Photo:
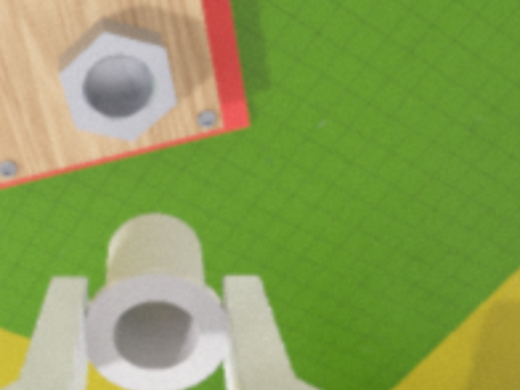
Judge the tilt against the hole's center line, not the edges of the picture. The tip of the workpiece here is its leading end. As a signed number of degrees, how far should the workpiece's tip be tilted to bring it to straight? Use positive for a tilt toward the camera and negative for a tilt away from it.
+7.4°
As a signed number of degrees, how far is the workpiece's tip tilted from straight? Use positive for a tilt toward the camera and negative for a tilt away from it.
-7.4°
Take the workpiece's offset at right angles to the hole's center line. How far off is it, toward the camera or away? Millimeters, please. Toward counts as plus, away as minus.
+2.6 mm
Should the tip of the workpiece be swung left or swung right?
It should be swung left.
